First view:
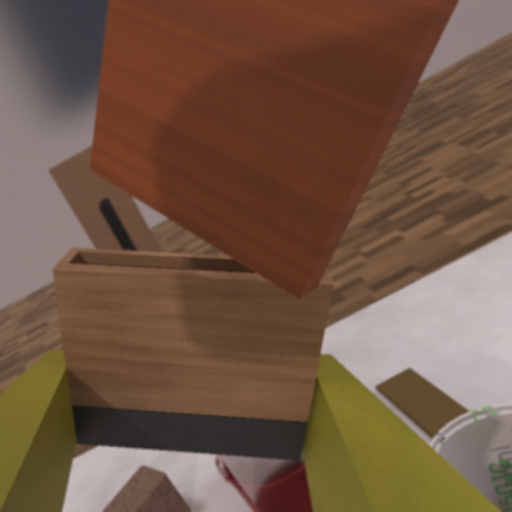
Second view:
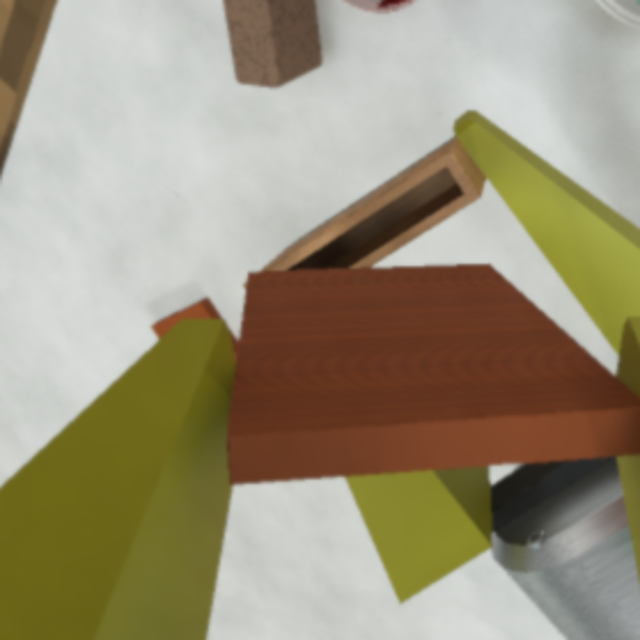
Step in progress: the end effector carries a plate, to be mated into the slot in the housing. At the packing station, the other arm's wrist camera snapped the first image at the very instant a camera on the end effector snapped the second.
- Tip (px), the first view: (193, 224)
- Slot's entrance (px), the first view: (193, 263)
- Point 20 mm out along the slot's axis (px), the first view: (195, 156)
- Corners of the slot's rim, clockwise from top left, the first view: (78, 251), (314, 263), (319, 276), (68, 263)
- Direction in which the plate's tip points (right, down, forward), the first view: [-0.24, 0.75, 0.62]
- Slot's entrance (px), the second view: (358, 242)
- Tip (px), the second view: (371, 282)
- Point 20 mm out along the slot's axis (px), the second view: (338, 265)
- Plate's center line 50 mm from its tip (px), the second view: (407, 360)
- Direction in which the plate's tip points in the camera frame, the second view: [-0.18, -0.25, 0.95]
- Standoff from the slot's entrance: 10.0 mm
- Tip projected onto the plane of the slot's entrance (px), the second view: (379, 270)
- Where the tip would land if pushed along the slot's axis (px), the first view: (192, 278)
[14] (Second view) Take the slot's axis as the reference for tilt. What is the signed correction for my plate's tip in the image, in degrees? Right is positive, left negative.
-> 15°
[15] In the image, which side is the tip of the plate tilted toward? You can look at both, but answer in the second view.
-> Left
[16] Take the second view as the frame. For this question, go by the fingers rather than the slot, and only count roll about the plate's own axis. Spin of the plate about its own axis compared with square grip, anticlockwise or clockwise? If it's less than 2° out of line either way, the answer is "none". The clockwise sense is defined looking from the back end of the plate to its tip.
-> none
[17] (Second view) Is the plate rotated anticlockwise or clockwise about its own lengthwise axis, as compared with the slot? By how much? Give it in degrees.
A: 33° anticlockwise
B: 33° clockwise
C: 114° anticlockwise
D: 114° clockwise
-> B
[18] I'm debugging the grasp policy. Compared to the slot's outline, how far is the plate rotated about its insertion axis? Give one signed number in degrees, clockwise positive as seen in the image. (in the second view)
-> 33°
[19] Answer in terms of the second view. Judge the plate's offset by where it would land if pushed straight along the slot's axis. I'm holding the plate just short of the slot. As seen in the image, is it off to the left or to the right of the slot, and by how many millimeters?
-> To the right, 4.3 mm
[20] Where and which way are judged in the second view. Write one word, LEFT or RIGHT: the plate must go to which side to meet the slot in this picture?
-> LEFT
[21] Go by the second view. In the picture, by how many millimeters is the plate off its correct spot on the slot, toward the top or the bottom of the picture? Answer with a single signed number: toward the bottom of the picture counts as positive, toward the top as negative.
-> +5.7 mm
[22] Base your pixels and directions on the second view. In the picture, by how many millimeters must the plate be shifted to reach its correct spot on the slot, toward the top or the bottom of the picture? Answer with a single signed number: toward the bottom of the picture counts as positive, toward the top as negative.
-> -5.7 mm
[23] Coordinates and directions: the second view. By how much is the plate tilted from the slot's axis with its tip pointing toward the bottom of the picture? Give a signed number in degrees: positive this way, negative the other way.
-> 1
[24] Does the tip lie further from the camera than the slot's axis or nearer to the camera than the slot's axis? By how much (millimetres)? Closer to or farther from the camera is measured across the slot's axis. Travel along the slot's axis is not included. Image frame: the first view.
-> Nearer, 7.1 mm
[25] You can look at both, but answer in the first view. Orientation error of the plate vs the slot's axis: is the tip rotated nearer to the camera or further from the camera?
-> Further
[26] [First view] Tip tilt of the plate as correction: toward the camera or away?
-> As correction, the tip should be tilted 8° toward the camera.
